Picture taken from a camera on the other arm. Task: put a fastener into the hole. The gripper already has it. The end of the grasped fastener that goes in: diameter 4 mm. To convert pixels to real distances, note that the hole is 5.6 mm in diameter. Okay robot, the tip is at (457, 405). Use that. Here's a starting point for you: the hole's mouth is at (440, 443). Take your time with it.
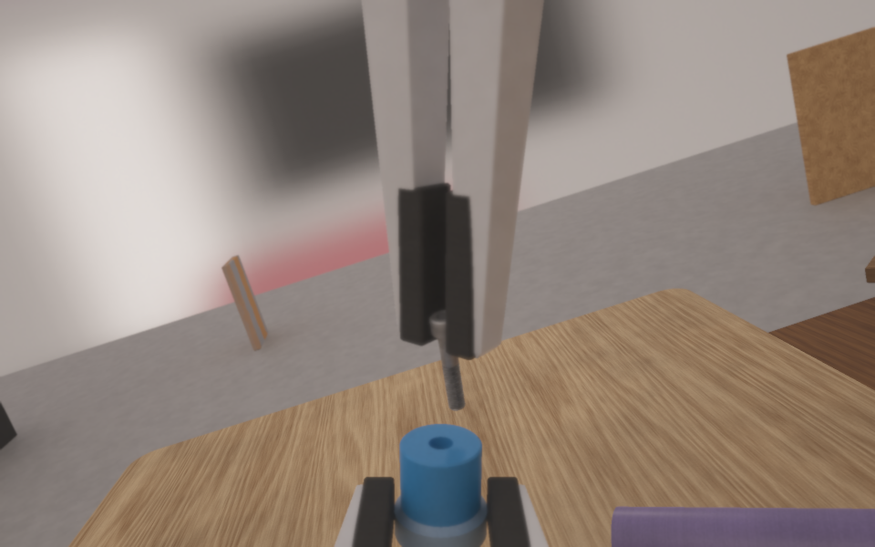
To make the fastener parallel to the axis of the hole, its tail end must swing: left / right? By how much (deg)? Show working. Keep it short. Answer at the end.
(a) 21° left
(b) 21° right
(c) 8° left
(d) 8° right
Tip at (457, 405)
20 mm back along its center line: (445, 332)
If it were straight, that would be at (457, 325)
The difference has a component of 12.2 px left
At about 4.47 px/mm, that's 12.2 / 4.47 = 2.7 mm
Its tail end leans asin(2.7 / 20) = 8° that way, so its tip points right
Final answer: d
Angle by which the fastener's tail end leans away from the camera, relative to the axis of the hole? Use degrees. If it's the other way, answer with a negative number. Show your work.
If it were straight, the fastener would be seen about 63° from end-on
It's seen about 54° from end-on
Its tail end leans 63 - 54 = 9° closer to the camera, so its tip points farther from the camera
Final answer: -9
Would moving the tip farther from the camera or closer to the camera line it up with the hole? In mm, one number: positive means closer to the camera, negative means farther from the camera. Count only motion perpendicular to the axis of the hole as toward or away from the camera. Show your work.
Tip at (457, 405), hole at (440, 443)
Gap along the axis ≈ 5.4 mm
Pushed straight in, it lands at (456, 426)
Its miss has a component of 16.5 px farther from the camera
Scale that way ≈ 2.17 px/mm
Offset = 16.5 / 2.17 = 7.6 mm
Final answer: 7.6
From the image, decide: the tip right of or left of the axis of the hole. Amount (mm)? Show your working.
Tip at (457, 405), hole at (440, 443)
Gap along the axis ≈ 5.4 mm
Pushed straight in, it lands at (456, 426)
Its miss has a component of 15.9 px right
Scale that way ≈ 4.34 px/mm
Offset = 15.9 / 4.34 = 3.7 mm
Final answer: right, 3.7 mm
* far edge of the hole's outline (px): (441, 436)
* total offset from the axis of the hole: 8.5 mm
